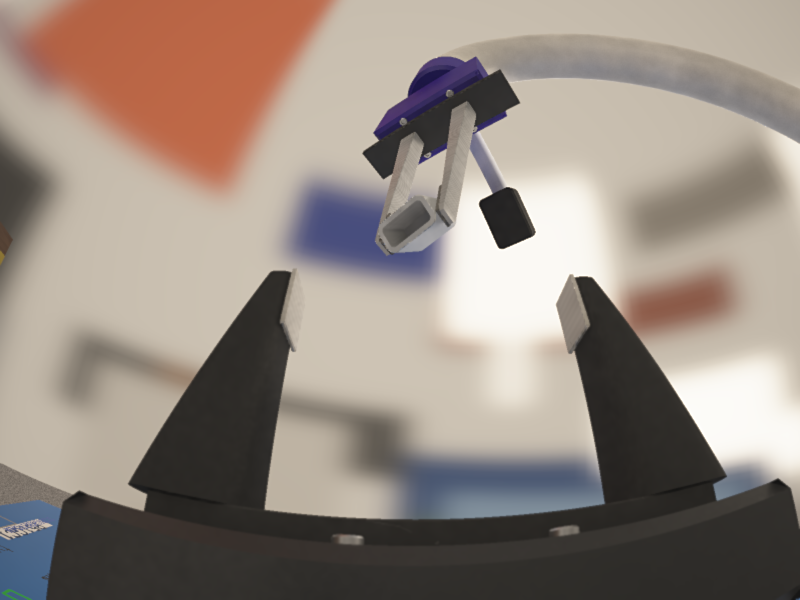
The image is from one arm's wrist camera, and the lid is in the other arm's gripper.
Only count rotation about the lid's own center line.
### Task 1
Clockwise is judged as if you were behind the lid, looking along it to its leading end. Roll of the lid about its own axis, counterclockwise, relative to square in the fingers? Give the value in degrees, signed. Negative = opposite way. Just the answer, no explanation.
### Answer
-10
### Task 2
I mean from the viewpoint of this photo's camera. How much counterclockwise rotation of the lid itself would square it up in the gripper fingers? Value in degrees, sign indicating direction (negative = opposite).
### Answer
-10
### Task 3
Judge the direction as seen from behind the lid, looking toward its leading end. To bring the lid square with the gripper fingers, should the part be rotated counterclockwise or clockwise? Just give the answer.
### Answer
counterclockwise
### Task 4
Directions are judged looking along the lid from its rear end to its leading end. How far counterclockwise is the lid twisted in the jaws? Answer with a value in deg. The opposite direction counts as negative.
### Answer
-10
